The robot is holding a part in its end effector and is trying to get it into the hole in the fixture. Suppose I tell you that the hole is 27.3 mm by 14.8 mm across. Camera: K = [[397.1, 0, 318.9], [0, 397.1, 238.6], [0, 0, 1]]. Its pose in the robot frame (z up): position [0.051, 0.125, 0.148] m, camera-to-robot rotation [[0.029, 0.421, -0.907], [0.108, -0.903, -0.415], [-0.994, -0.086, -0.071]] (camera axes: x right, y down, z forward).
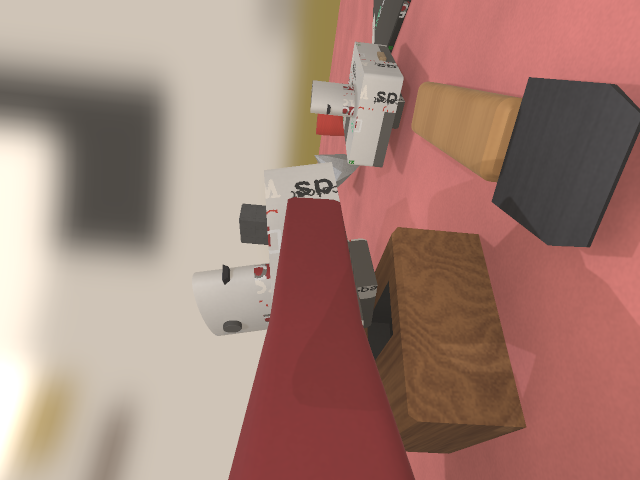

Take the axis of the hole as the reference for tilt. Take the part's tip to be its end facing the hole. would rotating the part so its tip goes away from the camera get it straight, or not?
yes
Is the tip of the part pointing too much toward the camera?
Yes
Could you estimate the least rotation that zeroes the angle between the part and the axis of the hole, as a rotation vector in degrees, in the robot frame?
[-12, -3, 0]
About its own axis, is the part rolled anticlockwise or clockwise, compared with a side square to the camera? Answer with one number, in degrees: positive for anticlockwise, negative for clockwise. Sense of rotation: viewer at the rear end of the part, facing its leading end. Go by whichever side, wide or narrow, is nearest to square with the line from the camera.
27.4
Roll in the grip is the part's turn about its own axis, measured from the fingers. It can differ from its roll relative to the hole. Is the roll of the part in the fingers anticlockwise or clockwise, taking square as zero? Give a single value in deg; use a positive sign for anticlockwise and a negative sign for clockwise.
0.5
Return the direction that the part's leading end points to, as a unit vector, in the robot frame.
[-0.06, 0.21, -0.98]
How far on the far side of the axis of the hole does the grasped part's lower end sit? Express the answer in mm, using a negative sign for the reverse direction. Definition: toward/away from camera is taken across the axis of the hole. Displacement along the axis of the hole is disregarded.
0.8
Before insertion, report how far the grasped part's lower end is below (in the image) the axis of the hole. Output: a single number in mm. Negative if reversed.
-11.6
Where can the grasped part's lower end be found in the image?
[369, 285]
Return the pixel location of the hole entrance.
[378, 327]
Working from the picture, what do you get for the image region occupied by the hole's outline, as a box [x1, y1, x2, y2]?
[367, 280, 393, 368]
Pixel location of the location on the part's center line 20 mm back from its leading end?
[299, 294]
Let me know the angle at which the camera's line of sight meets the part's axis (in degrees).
81.8
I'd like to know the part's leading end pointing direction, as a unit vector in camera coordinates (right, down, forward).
[0.99, -0.13, 0.03]
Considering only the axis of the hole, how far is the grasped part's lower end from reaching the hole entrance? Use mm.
3.1 mm
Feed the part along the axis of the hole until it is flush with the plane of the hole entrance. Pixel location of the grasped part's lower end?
[379, 285]
